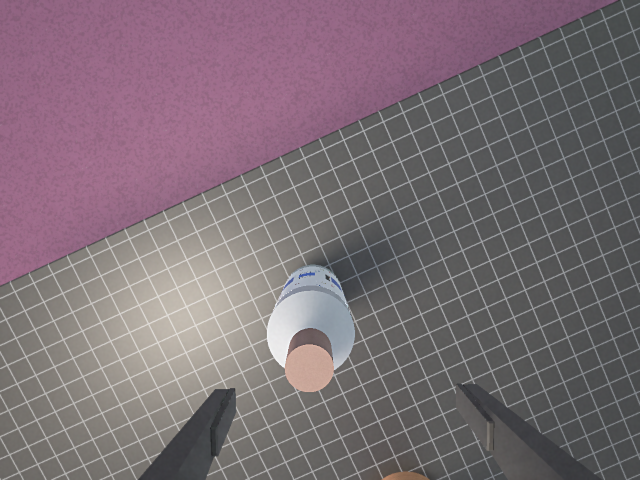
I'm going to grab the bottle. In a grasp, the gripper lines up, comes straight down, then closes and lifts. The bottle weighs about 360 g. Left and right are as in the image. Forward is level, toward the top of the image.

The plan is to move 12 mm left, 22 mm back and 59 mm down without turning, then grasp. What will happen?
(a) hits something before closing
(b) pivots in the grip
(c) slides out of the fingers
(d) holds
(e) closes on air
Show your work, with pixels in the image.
Open fingertips: (239, 382) and (390, 379)
Their height above the table: 203 mm
Way in: clear.
Between the pads: nothing. They close 9 mm short of it.
Answer: e
